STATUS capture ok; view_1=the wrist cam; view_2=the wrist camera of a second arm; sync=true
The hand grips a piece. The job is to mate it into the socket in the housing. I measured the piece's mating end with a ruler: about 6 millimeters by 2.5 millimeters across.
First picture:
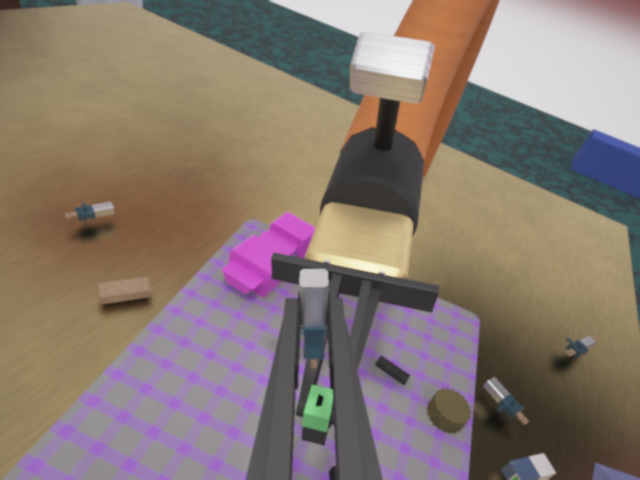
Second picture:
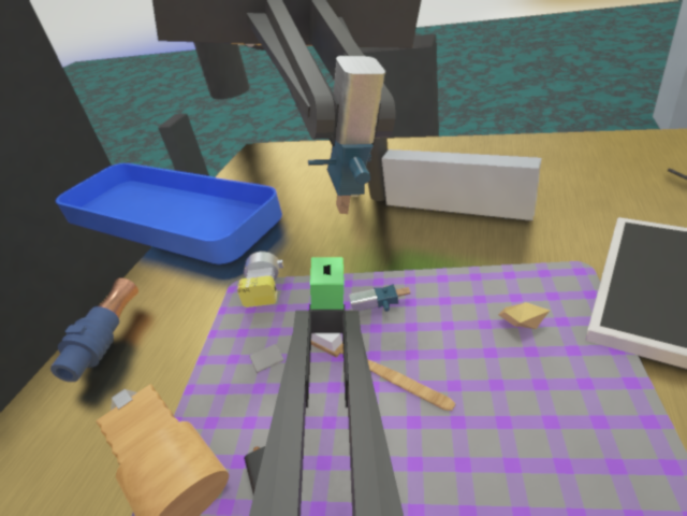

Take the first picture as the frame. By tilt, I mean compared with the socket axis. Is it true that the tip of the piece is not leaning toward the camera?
No
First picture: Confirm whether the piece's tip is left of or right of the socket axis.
Left
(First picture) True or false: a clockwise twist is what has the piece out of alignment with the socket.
False
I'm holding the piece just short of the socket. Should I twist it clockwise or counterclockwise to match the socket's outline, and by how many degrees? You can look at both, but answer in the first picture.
Clockwise, 13 degrees.
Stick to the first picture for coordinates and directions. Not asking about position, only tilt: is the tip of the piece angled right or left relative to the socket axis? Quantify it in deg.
4° right
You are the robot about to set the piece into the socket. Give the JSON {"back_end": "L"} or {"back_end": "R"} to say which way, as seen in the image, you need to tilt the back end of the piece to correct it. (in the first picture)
{"back_end": "R"}
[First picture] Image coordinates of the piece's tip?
(314, 363)
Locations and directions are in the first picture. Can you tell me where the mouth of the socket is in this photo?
(319, 400)
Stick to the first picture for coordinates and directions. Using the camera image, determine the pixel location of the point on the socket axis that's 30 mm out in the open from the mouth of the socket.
(325, 357)
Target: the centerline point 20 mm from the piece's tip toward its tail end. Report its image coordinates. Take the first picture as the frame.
(314, 326)
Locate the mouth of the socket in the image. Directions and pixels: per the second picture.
(327, 269)
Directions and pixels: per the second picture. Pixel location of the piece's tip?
(341, 208)
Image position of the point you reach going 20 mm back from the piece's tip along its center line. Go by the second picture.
(349, 149)
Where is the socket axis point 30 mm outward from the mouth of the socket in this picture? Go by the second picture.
(327, 189)
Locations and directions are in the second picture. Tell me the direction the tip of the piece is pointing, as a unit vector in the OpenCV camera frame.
[-0.11, 0.74, 0.66]
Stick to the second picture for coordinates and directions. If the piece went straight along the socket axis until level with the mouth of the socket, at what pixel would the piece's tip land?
(340, 271)
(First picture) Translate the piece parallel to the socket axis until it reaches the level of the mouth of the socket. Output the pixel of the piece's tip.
(310, 396)
